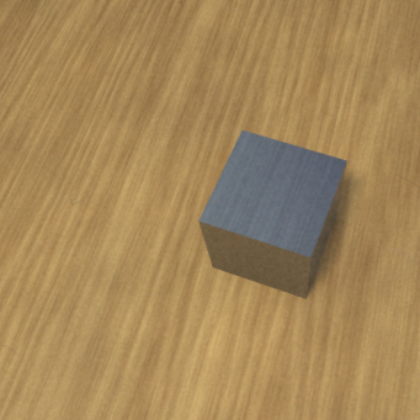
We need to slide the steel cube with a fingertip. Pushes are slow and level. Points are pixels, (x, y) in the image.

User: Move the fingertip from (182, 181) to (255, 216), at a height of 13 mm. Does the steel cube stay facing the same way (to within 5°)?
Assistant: Yes
